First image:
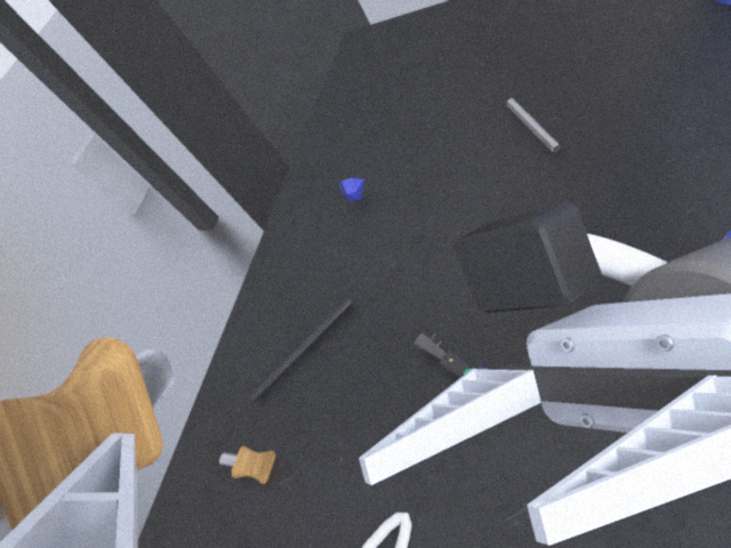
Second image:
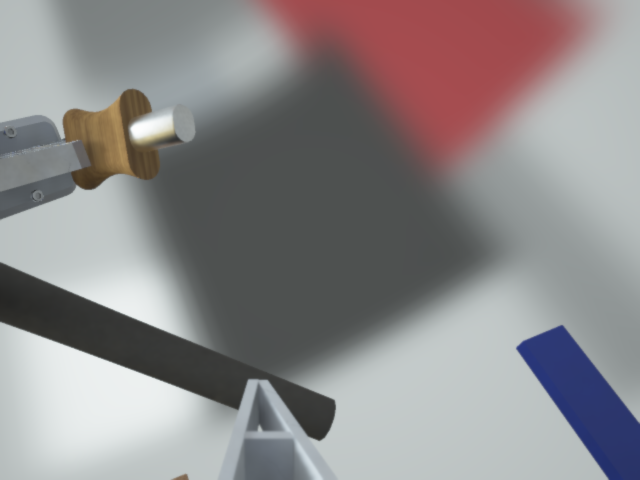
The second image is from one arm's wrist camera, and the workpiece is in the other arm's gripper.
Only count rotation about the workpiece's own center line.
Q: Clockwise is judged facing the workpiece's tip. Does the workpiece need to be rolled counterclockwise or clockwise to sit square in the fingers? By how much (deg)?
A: 14° counterclockwise
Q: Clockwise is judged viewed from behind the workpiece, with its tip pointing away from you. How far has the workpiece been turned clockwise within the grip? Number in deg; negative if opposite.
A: -14
